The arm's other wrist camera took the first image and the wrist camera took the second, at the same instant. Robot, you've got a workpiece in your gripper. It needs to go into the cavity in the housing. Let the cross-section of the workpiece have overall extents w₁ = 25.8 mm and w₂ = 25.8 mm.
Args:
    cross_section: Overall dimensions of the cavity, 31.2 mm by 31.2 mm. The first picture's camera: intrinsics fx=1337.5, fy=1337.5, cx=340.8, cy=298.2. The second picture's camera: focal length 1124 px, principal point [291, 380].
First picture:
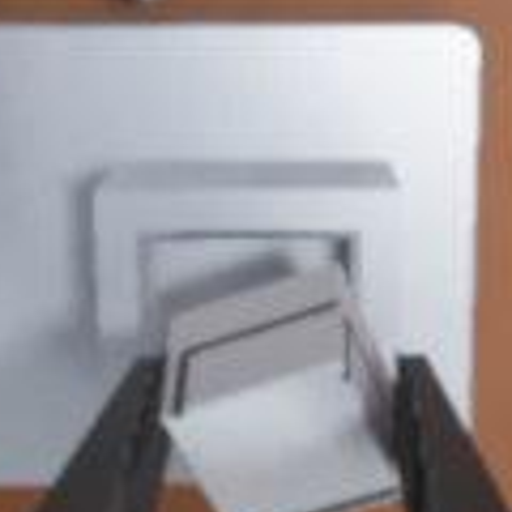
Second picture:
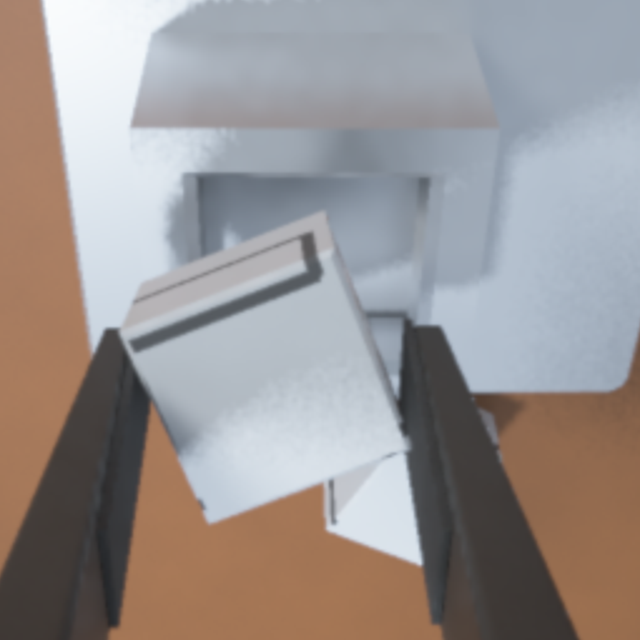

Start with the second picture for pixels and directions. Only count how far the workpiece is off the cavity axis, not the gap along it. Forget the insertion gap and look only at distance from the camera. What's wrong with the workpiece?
Too far from the camera.

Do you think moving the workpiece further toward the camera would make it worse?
No

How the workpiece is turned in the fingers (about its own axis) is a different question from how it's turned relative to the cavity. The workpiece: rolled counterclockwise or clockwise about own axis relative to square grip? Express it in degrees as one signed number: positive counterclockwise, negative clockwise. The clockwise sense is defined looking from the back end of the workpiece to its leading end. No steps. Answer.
22

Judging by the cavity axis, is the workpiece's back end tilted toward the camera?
Yes

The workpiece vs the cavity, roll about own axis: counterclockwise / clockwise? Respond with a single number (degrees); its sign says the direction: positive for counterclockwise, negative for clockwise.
22

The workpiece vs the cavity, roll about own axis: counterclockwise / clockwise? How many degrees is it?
22° counterclockwise

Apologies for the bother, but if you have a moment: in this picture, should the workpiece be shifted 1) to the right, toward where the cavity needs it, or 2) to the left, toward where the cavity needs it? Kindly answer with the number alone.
1
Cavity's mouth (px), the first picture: [250, 339]
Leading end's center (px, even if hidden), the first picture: [288, 352]
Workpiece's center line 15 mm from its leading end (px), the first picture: [286, 417]
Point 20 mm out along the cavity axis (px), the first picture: [246, 378]
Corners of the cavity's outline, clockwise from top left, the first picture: [147, 242], [350, 241], [349, 431], [154, 433]
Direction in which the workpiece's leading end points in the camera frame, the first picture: [-0.02, -0.58, 0.82]
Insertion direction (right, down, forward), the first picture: [-0.03, -0.25, 0.97]
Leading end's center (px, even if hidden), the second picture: [269, 333]
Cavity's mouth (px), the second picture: [312, 281]
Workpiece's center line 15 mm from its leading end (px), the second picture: [268, 368]
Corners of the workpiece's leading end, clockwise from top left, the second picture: [148, 284], [321, 215], [386, 380], [220, 443]
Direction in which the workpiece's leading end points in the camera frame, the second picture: [-0.02, -0.32, 0.95]
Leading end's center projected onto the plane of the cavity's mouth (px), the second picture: [269, 287]
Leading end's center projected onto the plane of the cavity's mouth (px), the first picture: [288, 332]

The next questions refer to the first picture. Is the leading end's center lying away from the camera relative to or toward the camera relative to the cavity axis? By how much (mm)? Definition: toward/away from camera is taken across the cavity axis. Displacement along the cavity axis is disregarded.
1.5 mm toward

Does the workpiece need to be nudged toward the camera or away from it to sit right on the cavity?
Away from it
